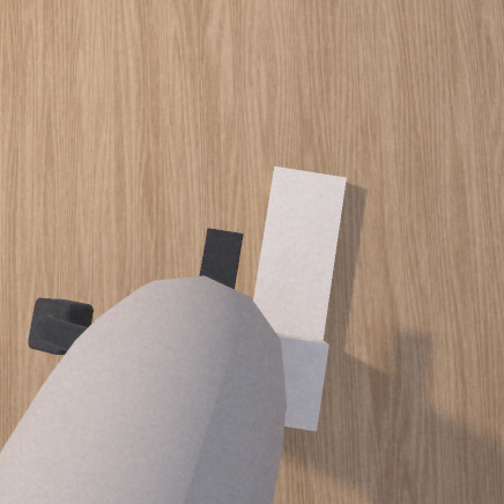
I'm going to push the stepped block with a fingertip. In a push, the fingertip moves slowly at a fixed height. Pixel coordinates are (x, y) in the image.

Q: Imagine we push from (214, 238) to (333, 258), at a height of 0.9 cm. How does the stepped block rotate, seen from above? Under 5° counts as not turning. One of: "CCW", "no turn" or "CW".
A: CW
